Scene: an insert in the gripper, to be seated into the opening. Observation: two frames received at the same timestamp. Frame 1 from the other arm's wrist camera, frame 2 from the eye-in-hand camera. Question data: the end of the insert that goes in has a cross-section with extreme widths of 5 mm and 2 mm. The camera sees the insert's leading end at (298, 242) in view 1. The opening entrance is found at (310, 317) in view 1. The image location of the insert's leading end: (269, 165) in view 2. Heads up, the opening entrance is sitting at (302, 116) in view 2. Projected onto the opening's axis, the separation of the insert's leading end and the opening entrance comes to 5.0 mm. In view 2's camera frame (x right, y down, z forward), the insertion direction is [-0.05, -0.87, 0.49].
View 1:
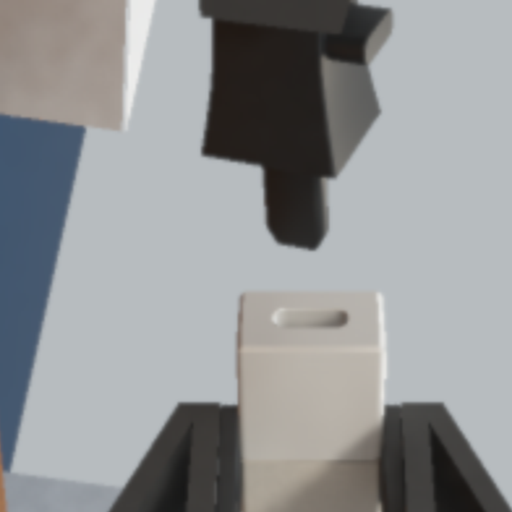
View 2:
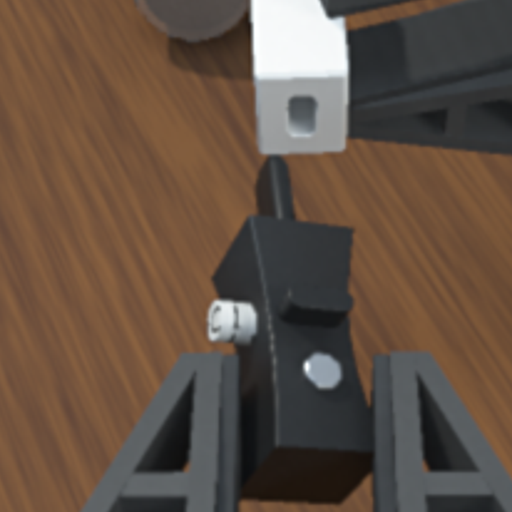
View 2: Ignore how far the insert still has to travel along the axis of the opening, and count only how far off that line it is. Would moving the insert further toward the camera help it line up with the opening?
Yes
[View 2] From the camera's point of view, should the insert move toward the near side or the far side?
Toward the near side.
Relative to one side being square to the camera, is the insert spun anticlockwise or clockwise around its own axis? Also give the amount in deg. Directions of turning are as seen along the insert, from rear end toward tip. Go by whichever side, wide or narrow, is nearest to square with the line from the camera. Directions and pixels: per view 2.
25° clockwise
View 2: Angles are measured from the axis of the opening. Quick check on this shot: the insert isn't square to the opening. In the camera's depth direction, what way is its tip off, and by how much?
Toward the camera, 2°
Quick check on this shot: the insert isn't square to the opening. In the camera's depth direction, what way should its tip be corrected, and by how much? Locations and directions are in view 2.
Away from the camera, 2°
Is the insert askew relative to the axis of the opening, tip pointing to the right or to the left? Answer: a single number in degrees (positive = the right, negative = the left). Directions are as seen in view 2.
-4
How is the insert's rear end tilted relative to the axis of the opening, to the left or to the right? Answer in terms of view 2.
right
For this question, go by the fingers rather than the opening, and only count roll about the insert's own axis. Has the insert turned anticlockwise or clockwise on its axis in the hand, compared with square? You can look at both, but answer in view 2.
clockwise
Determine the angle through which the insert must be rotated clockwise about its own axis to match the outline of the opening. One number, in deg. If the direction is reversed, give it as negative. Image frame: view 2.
-21
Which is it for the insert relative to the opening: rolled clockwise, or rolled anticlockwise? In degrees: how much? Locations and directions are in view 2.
21° clockwise
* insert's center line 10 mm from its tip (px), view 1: (292, 132)
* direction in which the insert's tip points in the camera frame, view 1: [0.04, 0.74, 0.67]
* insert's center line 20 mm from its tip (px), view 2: (293, 349)
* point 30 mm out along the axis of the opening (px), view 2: (317, 388)
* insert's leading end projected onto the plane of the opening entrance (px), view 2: (267, 124)
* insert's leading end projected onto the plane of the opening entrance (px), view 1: (298, 295)
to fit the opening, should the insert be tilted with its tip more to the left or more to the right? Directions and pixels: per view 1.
left
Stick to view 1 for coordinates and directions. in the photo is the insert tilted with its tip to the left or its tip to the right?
right
